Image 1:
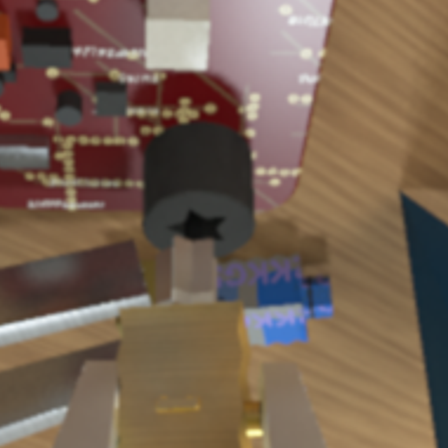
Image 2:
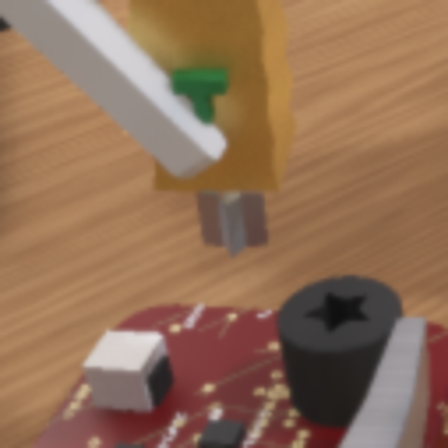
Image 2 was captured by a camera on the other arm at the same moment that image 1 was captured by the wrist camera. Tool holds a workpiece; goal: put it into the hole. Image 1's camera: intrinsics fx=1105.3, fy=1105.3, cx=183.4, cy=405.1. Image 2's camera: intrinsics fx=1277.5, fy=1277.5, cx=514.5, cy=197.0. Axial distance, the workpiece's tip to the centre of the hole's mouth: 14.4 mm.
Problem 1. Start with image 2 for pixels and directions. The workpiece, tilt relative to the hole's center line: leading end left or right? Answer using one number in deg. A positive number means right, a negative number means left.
-3

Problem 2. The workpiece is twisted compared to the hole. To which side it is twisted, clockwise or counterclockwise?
Counterclockwise

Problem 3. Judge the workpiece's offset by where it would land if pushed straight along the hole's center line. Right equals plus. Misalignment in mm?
-13.2 mm

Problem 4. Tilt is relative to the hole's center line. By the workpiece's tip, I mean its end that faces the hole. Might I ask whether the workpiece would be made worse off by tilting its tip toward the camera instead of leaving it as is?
No
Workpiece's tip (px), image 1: (188, 250)
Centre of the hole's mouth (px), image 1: (198, 228)
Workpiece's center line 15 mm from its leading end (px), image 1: (187, 335)
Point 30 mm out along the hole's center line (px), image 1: (200, 378)
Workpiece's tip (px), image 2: (237, 239)
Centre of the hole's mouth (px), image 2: (339, 311)
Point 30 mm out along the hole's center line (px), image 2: (314, 145)
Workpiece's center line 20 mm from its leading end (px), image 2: (224, 124)
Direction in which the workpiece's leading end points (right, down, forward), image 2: [-0.02, 0.84, 0.55]
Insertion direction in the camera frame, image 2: [0.05, 0.85, 0.53]
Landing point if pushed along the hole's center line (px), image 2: (252, 314)
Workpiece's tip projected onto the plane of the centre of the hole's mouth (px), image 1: (188, 178)

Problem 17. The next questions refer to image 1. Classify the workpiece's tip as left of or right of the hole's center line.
Left

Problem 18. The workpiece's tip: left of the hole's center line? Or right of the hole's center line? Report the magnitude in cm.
0.17 cm left
